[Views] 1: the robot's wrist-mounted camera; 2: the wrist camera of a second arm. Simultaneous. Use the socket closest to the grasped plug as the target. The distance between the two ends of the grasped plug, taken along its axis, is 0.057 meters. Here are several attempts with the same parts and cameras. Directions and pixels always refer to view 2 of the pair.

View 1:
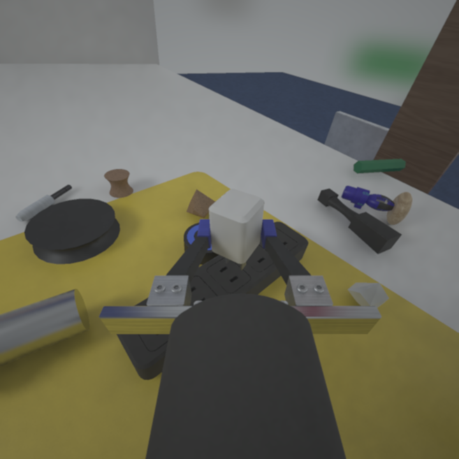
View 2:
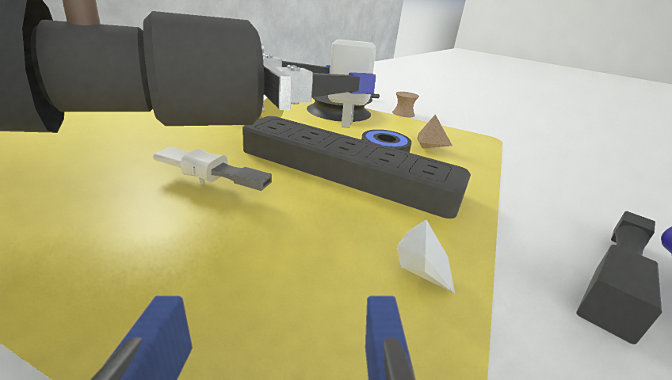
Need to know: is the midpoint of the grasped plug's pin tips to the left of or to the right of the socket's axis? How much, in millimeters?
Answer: Left, 2.1 mm
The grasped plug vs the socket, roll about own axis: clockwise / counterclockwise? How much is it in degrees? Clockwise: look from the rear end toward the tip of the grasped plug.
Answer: Counterclockwise, 17 degrees
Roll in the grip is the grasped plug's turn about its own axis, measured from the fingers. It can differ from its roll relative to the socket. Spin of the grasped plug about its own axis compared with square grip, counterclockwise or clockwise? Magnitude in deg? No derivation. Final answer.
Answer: Clockwise, 32 degrees
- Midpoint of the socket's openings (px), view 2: x=347, y=145

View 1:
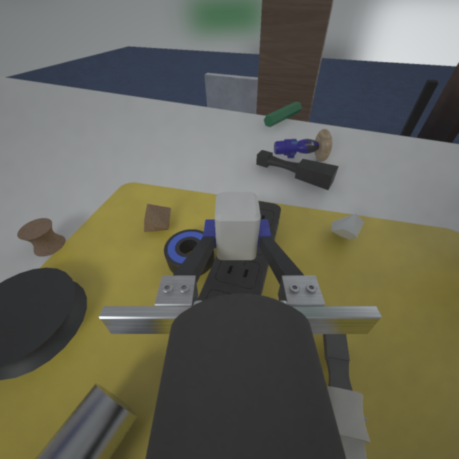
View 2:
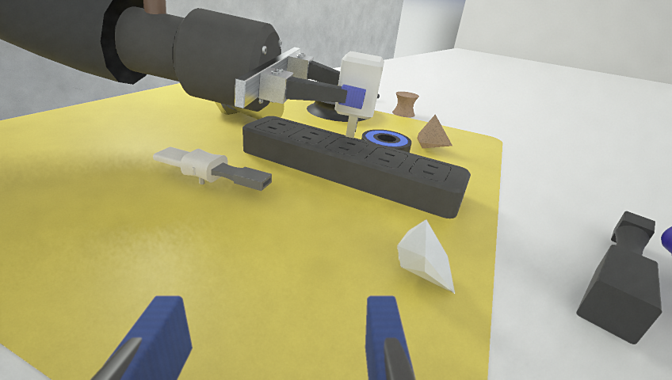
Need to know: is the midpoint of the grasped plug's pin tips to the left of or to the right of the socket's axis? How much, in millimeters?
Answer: Right, 1.6 mm
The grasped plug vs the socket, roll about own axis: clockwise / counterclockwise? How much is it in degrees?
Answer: Counterclockwise, 17 degrees
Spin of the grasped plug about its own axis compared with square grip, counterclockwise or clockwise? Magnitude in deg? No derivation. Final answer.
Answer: 0 degrees
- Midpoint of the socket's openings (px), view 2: x=347, y=145

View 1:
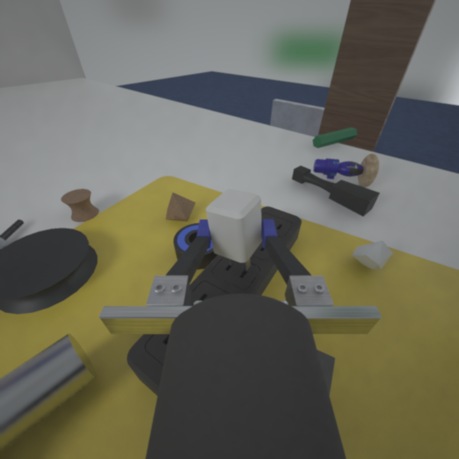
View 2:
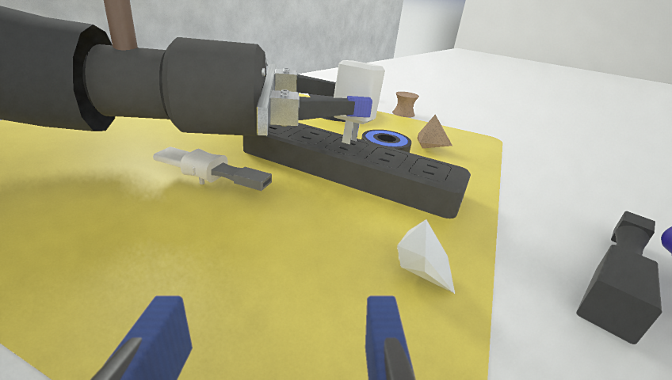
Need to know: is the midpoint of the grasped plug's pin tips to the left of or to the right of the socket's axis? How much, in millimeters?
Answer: Right, 1.2 mm
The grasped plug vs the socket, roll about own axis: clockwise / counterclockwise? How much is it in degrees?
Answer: Counterclockwise, 2 degrees
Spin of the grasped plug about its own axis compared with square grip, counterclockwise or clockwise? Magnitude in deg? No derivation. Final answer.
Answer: Clockwise, 32 degrees
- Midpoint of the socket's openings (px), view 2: x=347, y=145

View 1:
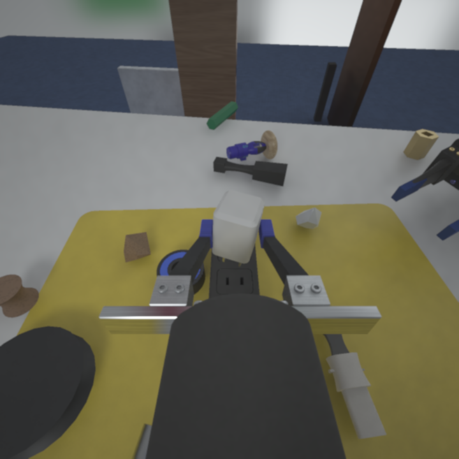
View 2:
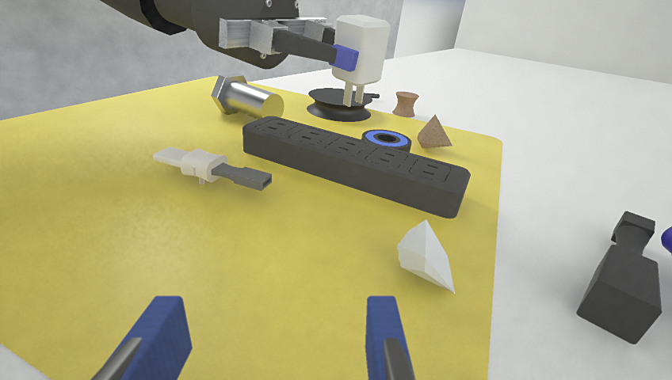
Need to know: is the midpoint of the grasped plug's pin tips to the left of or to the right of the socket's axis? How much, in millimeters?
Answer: 0.0 mm
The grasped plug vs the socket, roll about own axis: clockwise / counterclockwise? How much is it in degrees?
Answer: Clockwise, 18 degrees
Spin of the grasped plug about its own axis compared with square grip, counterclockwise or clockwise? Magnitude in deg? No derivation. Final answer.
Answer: Clockwise, 18 degrees
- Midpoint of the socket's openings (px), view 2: x=347, y=145

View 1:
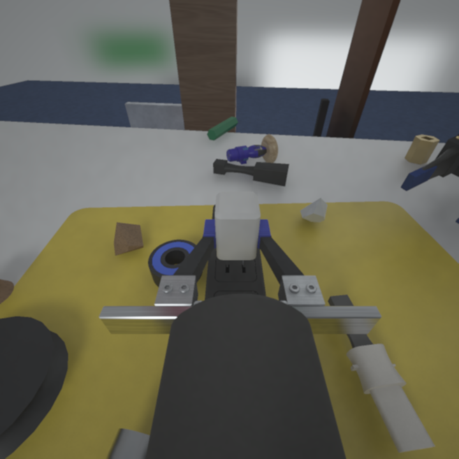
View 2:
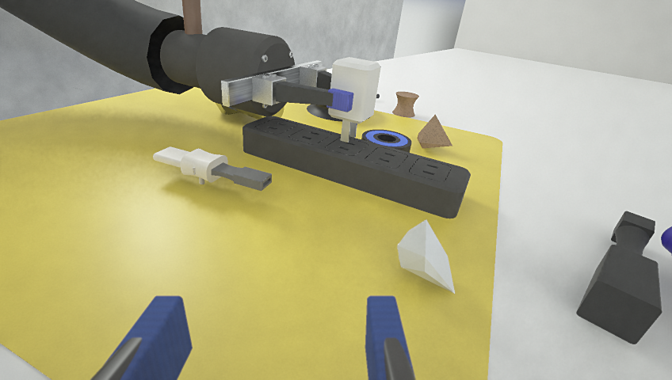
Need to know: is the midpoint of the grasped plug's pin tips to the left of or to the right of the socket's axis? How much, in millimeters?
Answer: 0.0 mm
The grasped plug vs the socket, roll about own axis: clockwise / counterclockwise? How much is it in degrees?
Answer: 0 degrees
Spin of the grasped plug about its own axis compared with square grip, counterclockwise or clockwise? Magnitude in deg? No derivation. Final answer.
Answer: 0 degrees
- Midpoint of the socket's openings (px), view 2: x=347, y=145
